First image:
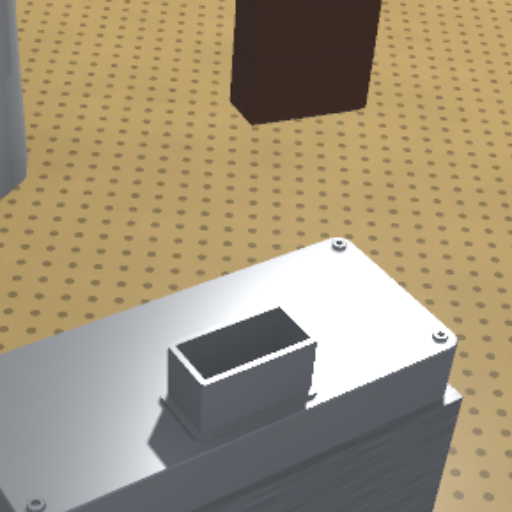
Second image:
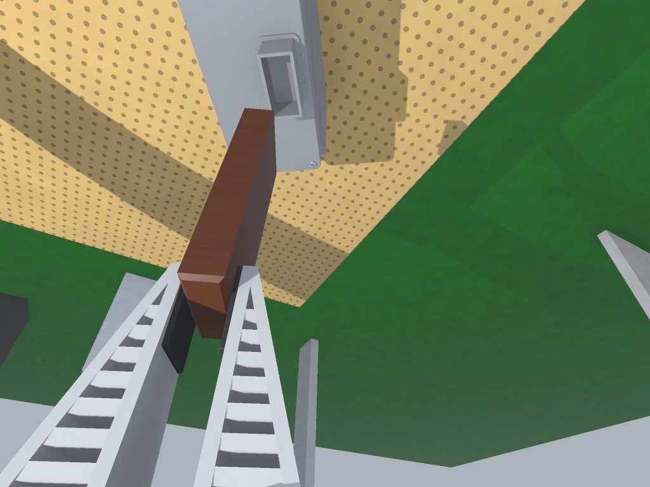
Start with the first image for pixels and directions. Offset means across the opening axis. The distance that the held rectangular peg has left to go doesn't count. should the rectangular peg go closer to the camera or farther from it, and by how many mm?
closer to the camera, 5.9 mm

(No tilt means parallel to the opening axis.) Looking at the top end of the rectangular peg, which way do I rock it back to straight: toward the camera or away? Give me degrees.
Toward the camera, 2.8°

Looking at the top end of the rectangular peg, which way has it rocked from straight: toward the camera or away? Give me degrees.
Away from the camera, 2.8°

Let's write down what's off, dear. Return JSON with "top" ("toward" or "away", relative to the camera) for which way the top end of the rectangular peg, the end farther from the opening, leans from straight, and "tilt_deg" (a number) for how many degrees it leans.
{"top": "away", "tilt_deg": 2.8}

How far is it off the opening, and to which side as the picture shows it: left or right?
8.5 mm to the right

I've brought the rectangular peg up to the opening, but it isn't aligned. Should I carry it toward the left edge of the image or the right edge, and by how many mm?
The left edge, 8.5 mm

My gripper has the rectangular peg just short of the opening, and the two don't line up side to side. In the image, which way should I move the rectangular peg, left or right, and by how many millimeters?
Left, 8.5 mm

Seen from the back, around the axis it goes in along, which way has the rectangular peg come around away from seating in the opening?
Clockwise

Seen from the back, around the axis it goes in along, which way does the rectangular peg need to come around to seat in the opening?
Counterclockwise
